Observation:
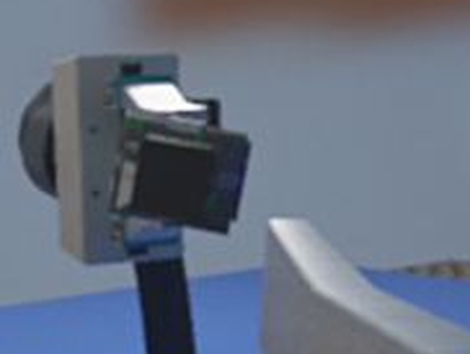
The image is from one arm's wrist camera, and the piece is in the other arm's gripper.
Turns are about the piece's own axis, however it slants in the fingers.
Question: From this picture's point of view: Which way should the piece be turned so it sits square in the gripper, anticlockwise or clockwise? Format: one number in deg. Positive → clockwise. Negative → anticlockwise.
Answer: -12
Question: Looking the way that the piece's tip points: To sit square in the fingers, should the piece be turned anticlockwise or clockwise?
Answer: clockwise
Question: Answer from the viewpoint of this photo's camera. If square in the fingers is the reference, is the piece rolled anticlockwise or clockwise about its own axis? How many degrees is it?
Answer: clockwise, 12°
